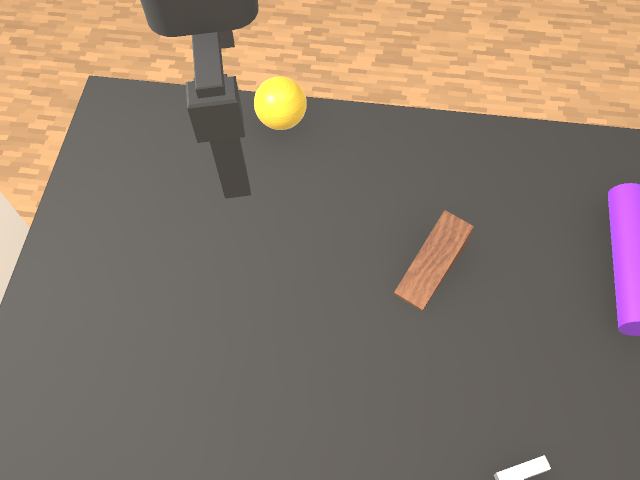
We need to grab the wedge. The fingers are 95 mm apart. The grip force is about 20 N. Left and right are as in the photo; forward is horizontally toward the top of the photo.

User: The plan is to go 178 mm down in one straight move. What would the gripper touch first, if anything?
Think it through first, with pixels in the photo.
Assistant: Path of the gripper's tip: (230, 114) to (261, 261)
Height above the table: 168 mm to -10 mm
After 169 mm, a finger hits the table at (275, 314).
Answer: The table
